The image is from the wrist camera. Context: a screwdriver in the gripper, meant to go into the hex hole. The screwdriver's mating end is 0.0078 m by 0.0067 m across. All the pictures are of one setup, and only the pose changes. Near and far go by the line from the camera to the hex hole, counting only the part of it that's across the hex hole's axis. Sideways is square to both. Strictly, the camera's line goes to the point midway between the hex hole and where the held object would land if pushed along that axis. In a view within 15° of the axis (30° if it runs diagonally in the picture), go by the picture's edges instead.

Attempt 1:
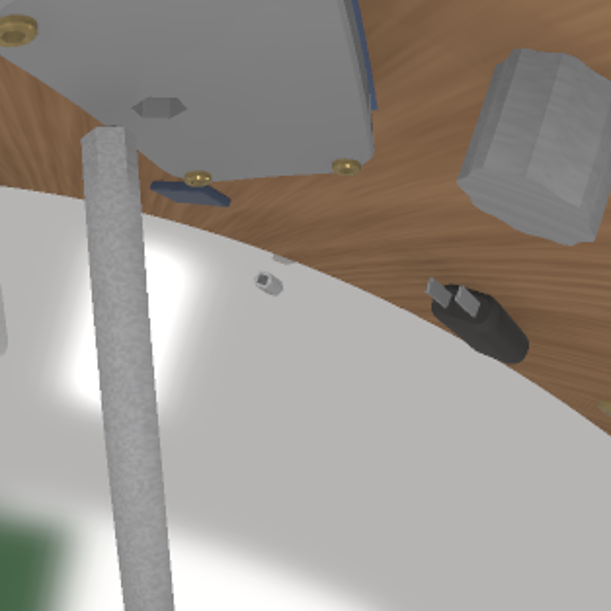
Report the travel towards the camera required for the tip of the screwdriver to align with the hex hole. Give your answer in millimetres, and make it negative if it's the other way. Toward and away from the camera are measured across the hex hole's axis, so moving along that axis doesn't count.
-0.6

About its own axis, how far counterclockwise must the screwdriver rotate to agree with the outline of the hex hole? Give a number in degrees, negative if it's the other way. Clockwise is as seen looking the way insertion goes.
1

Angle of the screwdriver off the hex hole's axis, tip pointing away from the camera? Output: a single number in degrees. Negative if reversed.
0

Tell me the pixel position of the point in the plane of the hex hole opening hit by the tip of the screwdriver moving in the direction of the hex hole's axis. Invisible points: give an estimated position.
[108, 108]

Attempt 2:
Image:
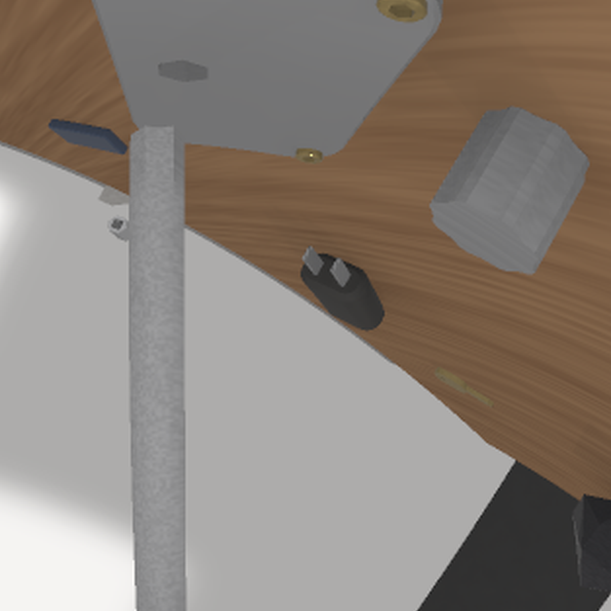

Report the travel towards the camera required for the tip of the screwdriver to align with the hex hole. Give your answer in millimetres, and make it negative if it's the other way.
0.3

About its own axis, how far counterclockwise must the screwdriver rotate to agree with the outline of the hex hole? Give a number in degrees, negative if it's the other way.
-21

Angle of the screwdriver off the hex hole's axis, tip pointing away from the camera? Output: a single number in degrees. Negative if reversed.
6

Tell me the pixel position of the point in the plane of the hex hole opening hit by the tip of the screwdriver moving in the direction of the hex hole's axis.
[167, 70]

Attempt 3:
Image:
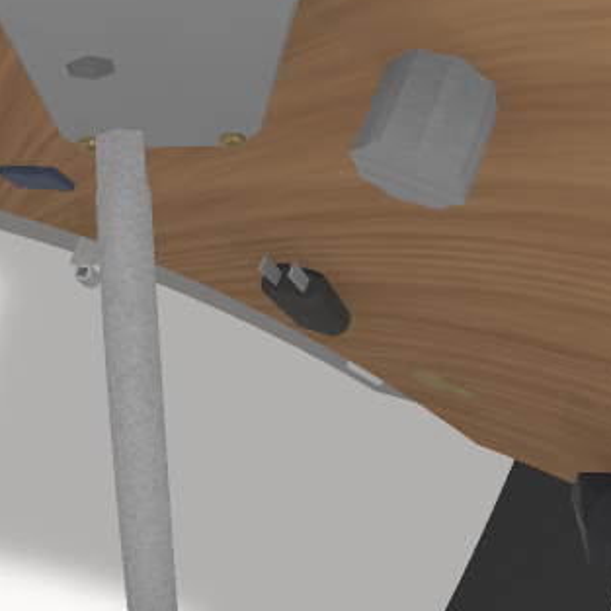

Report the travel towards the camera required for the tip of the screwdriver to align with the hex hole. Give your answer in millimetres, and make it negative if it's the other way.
-3.6

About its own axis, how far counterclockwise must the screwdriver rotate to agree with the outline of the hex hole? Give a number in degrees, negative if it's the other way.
-1

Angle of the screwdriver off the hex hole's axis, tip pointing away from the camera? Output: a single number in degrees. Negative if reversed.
1

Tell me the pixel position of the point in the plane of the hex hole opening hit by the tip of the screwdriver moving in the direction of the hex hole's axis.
[123, 56]

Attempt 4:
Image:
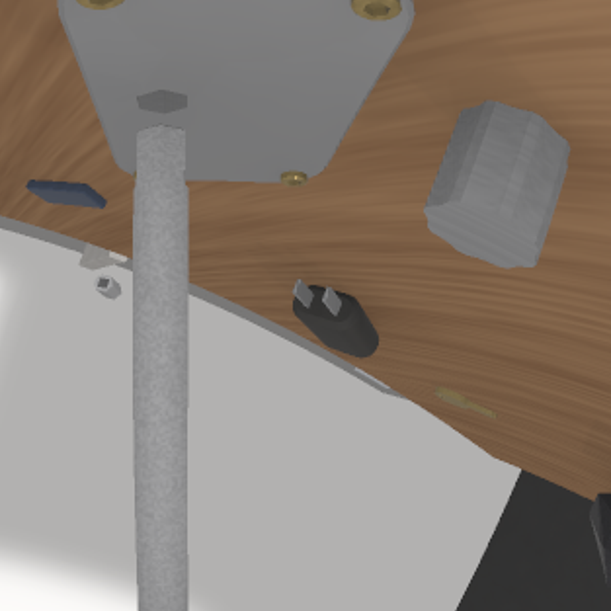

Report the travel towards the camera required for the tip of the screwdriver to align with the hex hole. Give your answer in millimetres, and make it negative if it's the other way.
0.2

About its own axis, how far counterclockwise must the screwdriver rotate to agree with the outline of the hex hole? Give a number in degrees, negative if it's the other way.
0

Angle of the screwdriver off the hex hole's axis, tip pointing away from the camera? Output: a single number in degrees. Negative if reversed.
0

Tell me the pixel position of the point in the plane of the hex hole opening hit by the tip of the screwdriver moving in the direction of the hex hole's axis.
[162, 102]

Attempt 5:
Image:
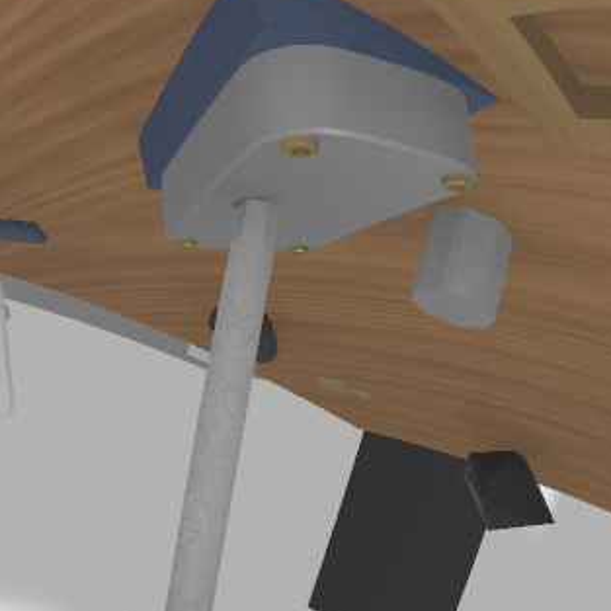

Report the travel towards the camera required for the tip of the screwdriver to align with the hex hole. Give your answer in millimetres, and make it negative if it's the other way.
-0.8

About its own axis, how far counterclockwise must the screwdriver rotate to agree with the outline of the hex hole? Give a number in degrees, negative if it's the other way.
6

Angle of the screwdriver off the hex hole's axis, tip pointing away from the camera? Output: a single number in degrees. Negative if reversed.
17

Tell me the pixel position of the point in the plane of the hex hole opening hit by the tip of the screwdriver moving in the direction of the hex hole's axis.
[259, 201]

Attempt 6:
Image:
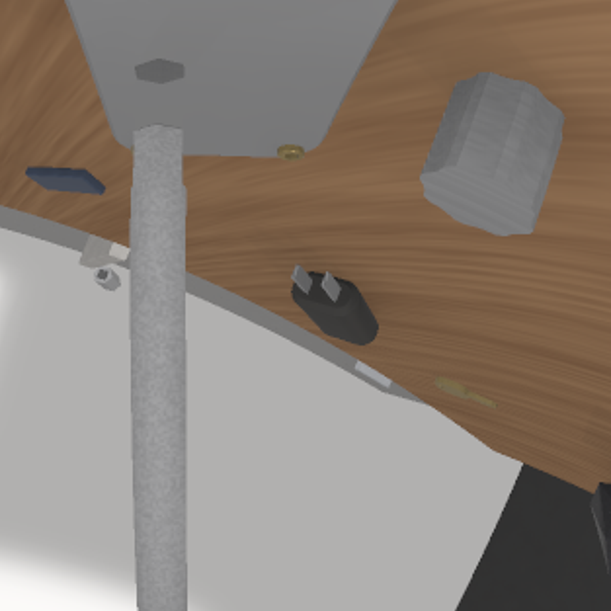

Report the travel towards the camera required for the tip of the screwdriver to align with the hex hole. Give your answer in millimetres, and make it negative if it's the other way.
0.0

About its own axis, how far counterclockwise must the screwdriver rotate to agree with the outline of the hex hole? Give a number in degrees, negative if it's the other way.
0

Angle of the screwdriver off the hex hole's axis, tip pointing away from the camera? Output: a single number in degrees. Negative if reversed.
0

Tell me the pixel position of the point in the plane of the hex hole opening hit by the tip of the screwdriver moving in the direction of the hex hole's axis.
[159, 71]

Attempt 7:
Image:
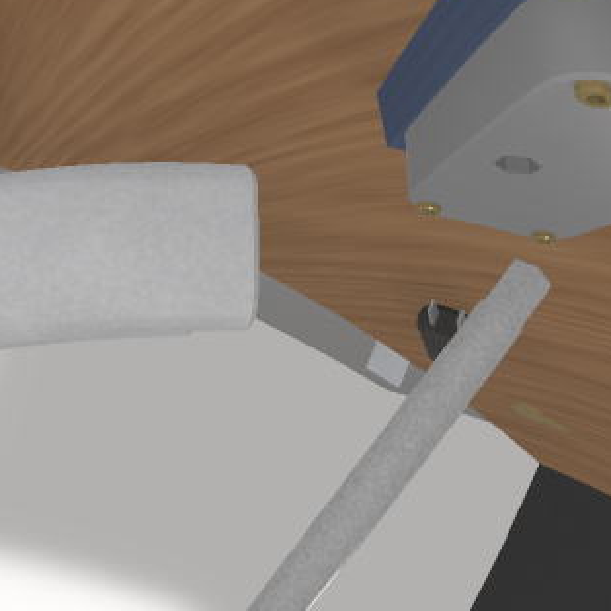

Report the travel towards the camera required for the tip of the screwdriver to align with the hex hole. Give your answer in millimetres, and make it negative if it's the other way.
-3.0

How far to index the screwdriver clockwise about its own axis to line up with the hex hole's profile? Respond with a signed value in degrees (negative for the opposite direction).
18

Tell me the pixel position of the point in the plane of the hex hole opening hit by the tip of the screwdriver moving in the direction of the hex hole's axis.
[526, 158]

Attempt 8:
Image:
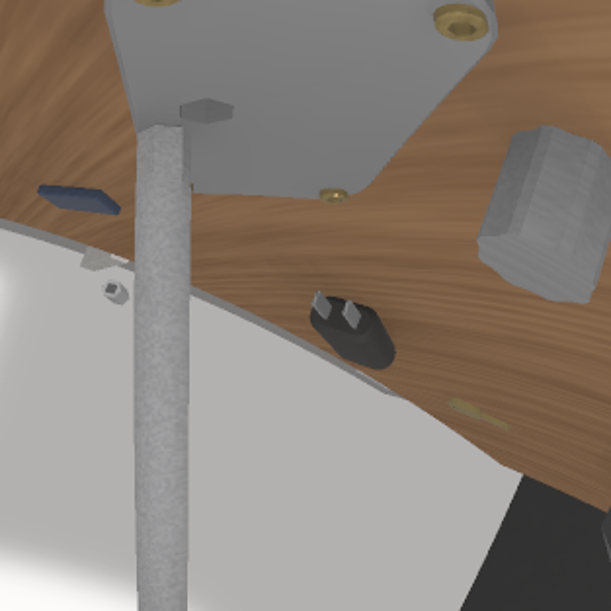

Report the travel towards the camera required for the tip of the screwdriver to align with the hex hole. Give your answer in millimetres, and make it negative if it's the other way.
6.7

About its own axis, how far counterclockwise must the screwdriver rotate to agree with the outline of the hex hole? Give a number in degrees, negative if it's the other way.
-17

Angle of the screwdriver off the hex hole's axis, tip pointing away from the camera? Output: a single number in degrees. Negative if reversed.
0

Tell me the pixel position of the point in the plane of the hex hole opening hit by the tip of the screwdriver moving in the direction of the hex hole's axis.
[164, 131]
